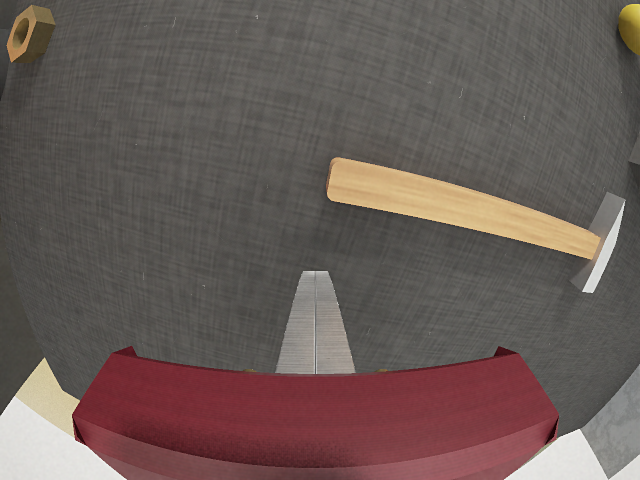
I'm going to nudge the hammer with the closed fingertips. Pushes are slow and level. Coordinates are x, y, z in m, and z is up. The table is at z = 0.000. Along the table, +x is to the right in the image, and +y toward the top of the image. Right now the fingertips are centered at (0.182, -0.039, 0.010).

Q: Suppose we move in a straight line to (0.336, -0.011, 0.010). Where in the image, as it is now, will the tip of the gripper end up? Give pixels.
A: (543, 230)

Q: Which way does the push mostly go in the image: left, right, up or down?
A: right

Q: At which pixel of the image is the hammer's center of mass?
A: (587, 247)

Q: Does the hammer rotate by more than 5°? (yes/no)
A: yes
